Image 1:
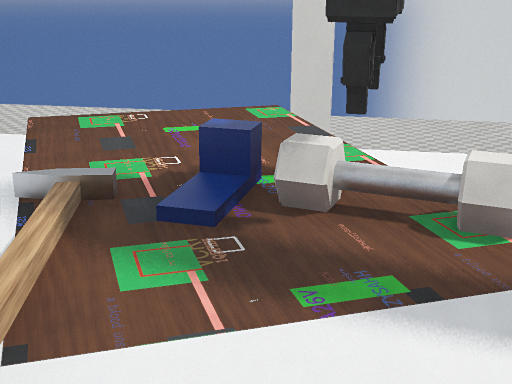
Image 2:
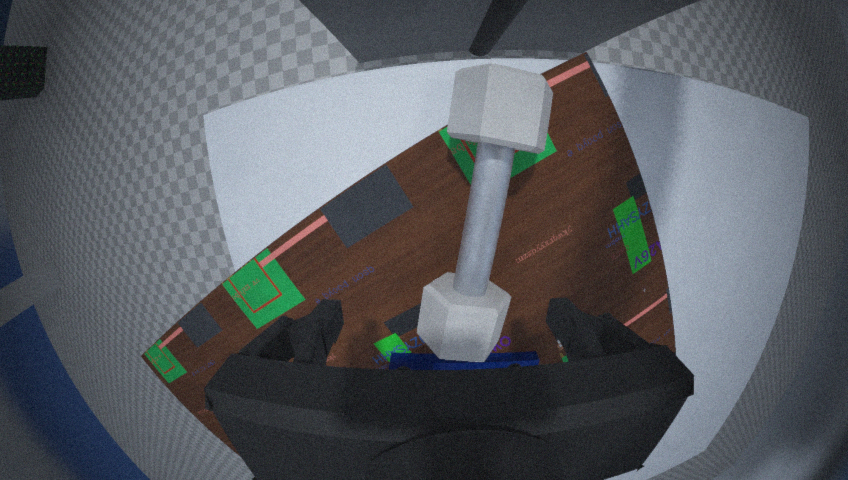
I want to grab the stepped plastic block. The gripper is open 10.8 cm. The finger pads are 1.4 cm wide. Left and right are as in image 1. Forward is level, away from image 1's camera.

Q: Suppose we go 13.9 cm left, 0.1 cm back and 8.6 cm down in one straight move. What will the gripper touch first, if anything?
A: The stepped plastic block
